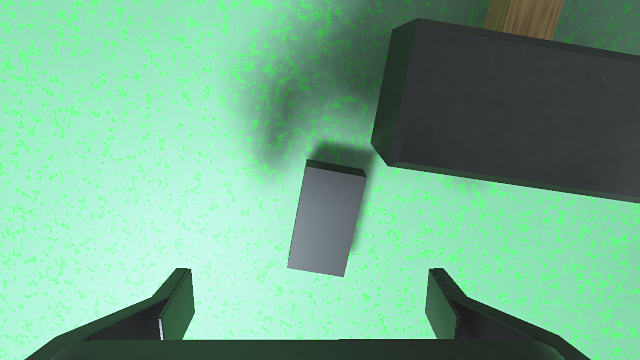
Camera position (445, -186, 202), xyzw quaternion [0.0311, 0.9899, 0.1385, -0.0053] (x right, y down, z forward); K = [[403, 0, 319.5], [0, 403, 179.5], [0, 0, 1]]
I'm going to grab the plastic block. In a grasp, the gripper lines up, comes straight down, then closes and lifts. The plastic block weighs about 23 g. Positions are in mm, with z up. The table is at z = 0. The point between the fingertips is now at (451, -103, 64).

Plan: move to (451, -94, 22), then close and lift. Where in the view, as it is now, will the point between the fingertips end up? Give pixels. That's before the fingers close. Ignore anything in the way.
(311, 260)

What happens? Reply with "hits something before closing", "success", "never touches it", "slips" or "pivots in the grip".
never touches it

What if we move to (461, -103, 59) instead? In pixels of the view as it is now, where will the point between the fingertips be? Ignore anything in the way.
(284, 285)

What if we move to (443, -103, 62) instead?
(331, 287)

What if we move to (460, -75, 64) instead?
(291, 352)
